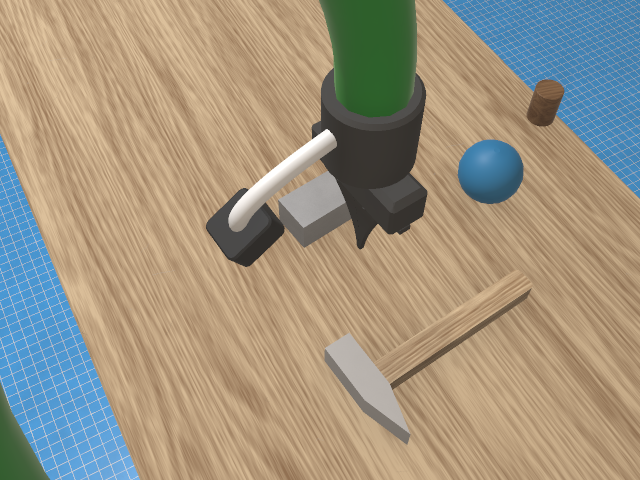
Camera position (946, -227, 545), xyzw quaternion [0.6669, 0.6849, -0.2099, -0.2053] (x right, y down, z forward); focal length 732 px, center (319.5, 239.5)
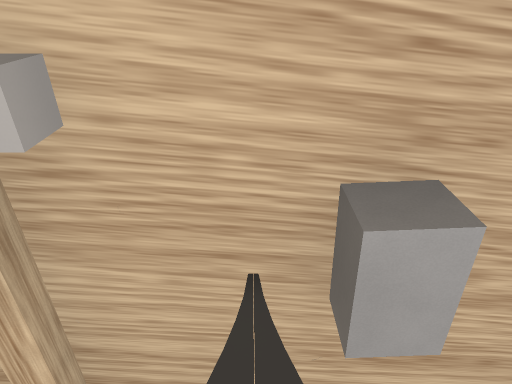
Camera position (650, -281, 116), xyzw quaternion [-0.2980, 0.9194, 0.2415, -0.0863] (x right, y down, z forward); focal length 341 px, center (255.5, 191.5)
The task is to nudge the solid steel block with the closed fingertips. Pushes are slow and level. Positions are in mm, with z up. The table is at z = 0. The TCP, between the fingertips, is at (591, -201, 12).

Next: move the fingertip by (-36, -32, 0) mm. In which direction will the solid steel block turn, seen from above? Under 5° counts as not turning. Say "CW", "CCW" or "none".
none
